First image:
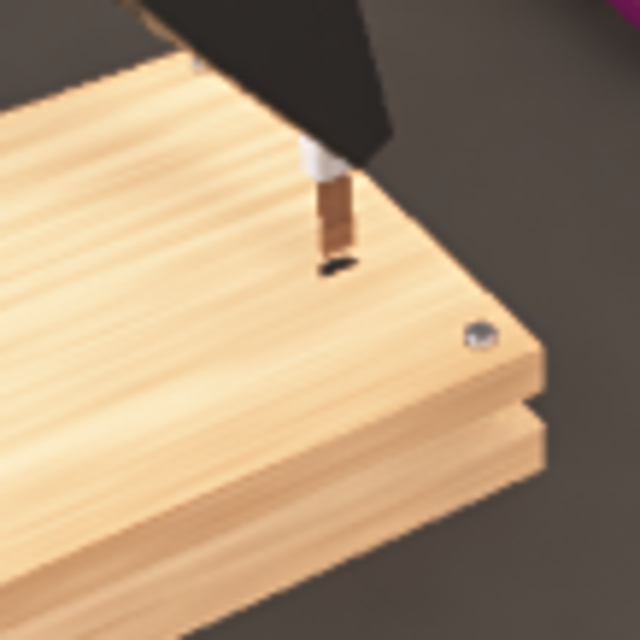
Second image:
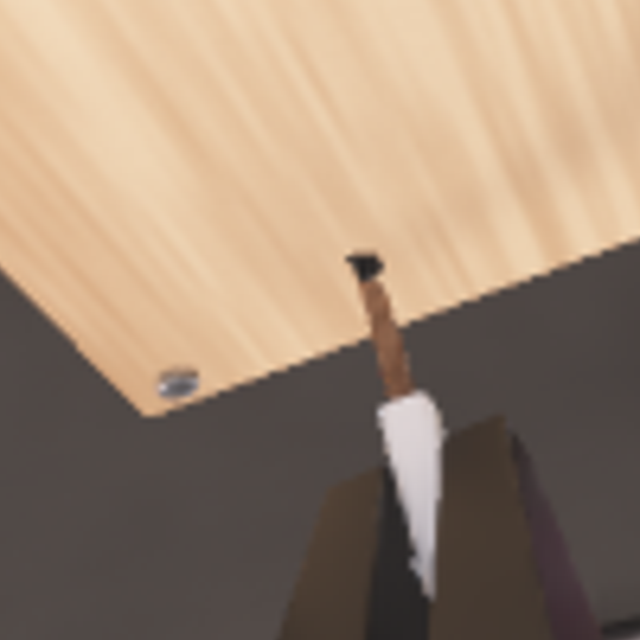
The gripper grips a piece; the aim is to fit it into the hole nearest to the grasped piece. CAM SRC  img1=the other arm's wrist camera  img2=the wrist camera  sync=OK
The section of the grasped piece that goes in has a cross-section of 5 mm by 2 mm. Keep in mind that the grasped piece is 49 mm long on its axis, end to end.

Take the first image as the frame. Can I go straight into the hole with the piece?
Yes. It's lined up and straight, so slide it straight in.
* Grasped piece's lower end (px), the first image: (335, 248)
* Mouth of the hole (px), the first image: (336, 265)
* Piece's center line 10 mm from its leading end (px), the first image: (330, 185)
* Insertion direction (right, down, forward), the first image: [0.05, 0.82, 0.56]
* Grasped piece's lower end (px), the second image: (374, 290)
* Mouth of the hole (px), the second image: (367, 266)
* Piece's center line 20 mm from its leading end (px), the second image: (428, 486)
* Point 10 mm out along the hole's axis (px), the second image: (393, 357)
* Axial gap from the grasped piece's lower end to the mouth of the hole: 2.7 mm
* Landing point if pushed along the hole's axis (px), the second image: (367, 266)
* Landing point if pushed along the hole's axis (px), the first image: (337, 264)
